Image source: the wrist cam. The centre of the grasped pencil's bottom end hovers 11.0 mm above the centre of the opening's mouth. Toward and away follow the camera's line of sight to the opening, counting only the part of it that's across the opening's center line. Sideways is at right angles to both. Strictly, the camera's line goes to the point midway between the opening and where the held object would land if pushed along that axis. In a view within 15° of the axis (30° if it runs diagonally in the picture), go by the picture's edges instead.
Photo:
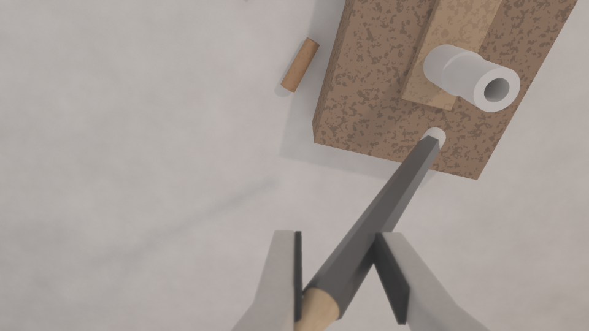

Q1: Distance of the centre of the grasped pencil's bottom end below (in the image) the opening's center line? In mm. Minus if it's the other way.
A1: 34.9

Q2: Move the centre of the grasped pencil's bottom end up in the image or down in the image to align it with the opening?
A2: up

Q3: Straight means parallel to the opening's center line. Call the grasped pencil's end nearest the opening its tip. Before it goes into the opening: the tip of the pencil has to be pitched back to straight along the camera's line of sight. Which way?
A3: Toward the lens

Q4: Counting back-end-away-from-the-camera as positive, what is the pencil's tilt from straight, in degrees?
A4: -27 degrees

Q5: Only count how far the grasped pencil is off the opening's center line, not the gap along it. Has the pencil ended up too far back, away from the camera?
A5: No

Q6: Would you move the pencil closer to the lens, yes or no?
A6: No

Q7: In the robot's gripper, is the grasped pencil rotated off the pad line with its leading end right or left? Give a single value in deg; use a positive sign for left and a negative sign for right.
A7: -31

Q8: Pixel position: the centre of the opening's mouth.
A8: [496, 90]

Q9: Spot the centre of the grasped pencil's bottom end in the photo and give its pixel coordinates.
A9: [435, 136]

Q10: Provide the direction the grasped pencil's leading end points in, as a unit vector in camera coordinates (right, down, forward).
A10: [0.52, -0.36, 0.77]

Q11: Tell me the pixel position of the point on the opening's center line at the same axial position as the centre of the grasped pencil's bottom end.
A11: [508, 96]

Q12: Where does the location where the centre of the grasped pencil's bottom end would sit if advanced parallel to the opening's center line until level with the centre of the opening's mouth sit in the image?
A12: [428, 129]
